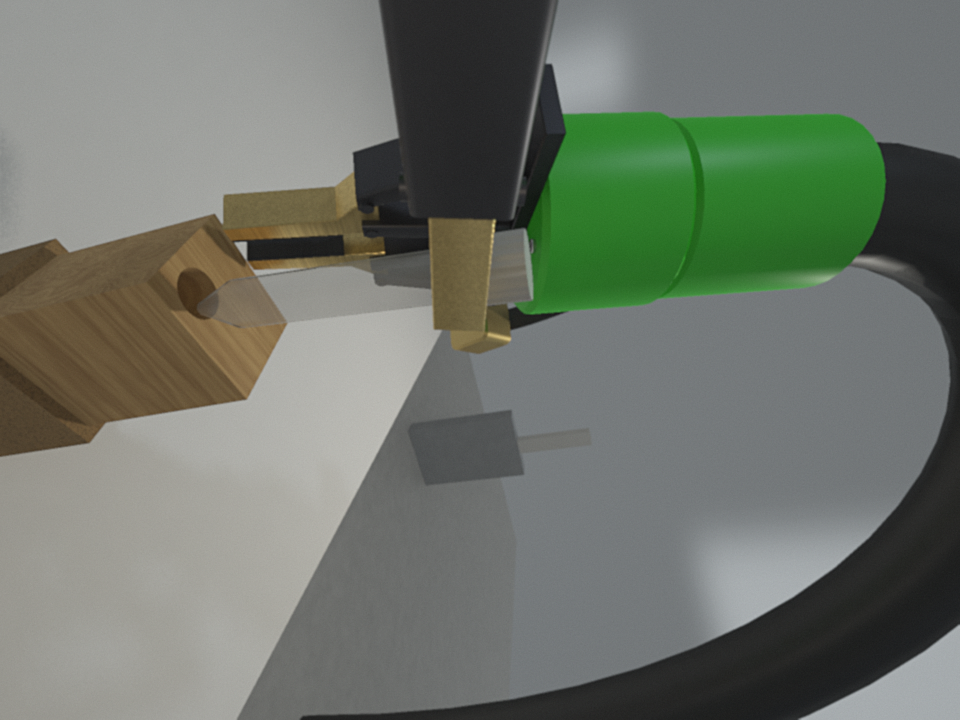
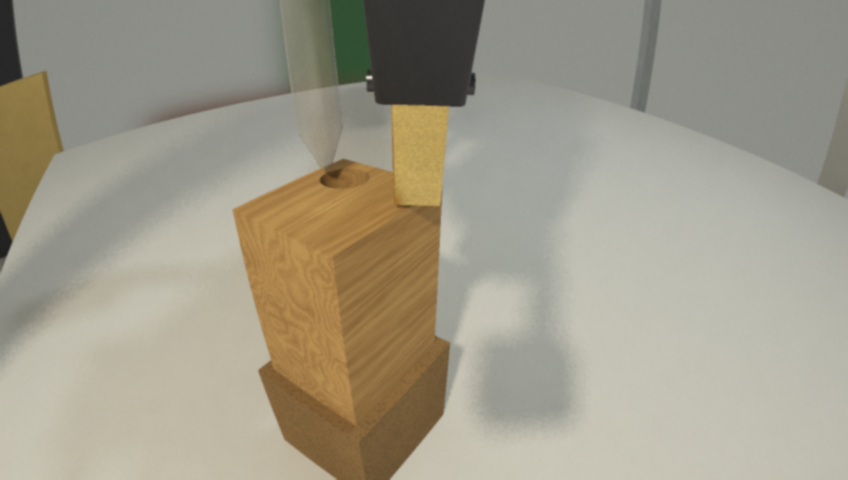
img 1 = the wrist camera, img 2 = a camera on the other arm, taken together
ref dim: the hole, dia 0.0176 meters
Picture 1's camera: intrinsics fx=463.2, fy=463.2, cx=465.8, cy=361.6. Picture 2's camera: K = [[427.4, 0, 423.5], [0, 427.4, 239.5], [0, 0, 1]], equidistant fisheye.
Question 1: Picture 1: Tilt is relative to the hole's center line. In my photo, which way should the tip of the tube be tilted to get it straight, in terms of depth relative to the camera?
Toward the camera

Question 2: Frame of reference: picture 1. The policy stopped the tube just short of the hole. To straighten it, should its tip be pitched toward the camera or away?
Its tip should be pitched toward the camera.

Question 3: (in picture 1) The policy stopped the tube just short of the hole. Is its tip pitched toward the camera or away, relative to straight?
Its tip is pitched away from the camera.

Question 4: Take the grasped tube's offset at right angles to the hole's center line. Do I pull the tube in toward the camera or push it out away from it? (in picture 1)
Push it out away from the camera, 5.0 mm.

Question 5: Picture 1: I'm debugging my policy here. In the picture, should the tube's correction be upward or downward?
Upward

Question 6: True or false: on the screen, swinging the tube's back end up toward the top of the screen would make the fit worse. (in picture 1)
False
